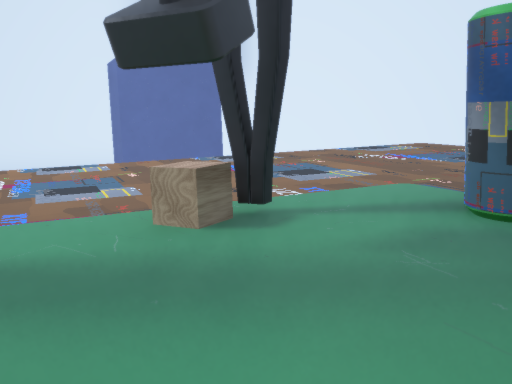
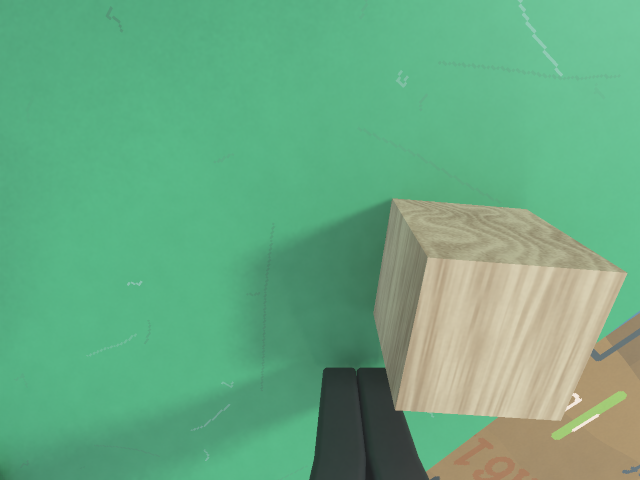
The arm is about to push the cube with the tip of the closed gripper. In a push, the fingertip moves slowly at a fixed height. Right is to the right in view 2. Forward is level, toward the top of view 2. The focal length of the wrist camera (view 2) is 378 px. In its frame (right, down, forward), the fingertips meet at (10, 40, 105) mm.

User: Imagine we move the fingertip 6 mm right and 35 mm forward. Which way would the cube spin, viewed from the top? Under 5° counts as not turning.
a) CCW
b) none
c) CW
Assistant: c

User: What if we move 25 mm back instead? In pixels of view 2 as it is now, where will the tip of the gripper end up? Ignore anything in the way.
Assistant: (352, 448)

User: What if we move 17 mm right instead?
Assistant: (416, 385)
